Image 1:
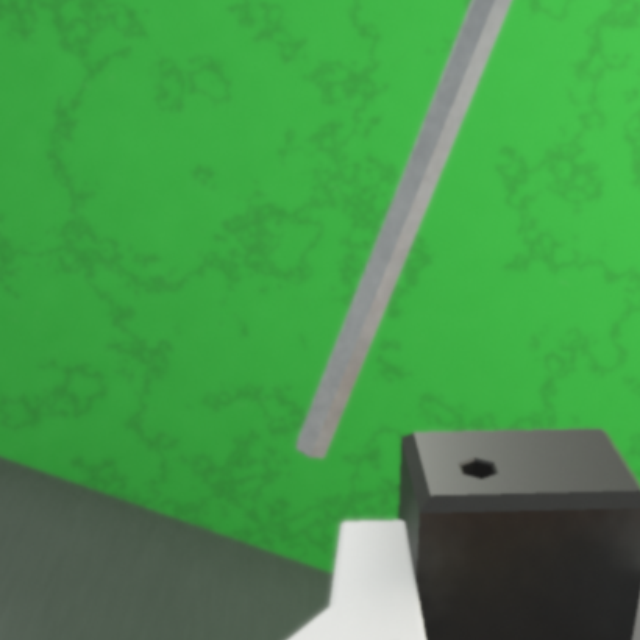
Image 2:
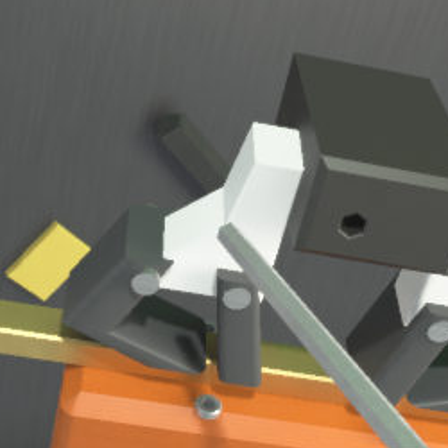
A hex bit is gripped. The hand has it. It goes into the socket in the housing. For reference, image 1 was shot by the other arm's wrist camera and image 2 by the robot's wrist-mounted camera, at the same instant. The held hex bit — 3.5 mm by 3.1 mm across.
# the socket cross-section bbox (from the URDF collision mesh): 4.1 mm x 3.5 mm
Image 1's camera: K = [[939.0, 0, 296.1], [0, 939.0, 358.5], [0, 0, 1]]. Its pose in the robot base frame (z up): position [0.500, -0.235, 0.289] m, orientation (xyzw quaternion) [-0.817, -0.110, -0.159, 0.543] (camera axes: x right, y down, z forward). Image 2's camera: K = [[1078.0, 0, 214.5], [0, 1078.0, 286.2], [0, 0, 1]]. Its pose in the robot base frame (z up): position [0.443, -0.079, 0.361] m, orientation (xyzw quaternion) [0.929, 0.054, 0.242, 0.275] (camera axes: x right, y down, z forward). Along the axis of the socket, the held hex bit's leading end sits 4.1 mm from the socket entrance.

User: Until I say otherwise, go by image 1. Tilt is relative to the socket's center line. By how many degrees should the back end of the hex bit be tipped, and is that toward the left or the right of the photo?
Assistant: 20°, toward the left.
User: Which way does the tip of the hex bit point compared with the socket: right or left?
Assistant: Left
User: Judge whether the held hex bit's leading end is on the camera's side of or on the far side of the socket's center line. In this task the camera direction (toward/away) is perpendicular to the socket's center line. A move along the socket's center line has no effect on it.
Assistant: Camera's side
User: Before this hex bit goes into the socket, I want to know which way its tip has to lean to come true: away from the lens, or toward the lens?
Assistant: Away from the lens
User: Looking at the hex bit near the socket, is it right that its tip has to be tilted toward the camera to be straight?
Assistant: No
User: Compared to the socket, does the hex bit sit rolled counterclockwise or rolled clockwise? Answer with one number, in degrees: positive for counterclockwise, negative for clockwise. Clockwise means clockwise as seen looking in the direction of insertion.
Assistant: -2
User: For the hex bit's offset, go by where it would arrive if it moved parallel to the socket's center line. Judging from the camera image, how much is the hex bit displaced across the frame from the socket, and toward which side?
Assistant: 18.2 mm toward the left
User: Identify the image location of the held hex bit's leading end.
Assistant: (309, 450)
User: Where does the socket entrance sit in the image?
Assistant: (478, 468)
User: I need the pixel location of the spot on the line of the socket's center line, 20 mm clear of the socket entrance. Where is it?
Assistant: (491, 299)
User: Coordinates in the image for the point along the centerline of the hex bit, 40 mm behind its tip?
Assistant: (458, 81)
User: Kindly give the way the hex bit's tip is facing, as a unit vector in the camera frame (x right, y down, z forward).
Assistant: [-0.34, 0.88, 0.34]
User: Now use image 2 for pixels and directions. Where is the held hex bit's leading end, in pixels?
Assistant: (226, 232)
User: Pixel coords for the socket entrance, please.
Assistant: (353, 226)
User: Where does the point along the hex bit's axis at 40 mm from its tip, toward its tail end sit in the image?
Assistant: (366, 397)
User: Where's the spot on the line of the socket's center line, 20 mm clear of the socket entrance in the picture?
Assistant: (374, 301)
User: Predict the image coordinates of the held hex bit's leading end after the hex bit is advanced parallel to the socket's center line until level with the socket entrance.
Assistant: (225, 218)
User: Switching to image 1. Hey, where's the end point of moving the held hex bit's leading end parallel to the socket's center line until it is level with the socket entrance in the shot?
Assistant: (310, 483)
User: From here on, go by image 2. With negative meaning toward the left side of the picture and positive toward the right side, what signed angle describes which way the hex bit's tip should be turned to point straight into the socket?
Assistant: +20°
